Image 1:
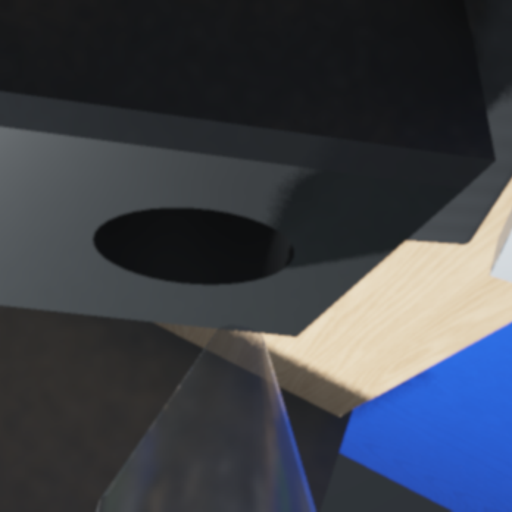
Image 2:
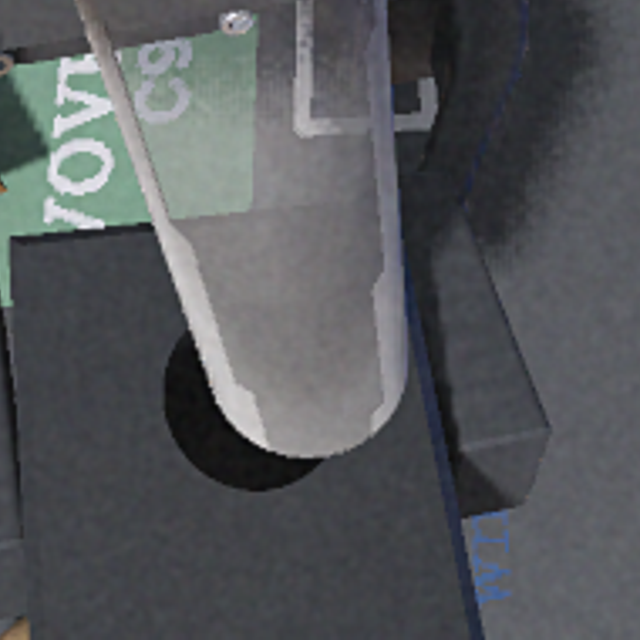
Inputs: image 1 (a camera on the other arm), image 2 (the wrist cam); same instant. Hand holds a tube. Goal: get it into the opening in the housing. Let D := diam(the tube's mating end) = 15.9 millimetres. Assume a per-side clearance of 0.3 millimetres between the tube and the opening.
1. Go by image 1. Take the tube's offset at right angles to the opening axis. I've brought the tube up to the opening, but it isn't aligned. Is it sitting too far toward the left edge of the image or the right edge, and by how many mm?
The right edge, 4.3 mm
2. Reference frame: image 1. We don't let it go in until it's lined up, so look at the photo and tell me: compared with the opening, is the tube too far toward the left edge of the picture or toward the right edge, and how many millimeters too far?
Toward the right edge, 4.3 mm
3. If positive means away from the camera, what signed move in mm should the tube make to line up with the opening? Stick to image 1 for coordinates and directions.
-4.3 mm
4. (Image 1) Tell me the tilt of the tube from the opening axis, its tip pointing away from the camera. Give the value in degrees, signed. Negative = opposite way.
9
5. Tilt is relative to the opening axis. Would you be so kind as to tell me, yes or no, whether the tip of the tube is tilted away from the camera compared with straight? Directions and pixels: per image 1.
Yes
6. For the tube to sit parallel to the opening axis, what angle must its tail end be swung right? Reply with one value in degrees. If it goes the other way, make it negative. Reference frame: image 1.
7
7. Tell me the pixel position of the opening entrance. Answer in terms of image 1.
(193,251)
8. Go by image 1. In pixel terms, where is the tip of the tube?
(240,336)
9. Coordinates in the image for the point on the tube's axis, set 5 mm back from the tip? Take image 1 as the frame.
(230,395)
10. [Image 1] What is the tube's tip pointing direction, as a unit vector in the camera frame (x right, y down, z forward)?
[0.19, -0.76, 0.62]
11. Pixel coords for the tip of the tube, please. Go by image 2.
(319,415)
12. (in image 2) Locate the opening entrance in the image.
(253,393)
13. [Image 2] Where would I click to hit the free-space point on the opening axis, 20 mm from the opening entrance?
(267,332)
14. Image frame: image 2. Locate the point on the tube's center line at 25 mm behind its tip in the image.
(295,297)
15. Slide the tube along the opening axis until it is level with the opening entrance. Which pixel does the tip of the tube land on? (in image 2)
(313,429)
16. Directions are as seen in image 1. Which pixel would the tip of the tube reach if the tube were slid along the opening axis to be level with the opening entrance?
(242,273)
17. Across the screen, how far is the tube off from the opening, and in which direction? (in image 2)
5.2 mm to the right
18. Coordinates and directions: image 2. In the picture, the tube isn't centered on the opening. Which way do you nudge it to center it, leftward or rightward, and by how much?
Leftward, 5.2 mm
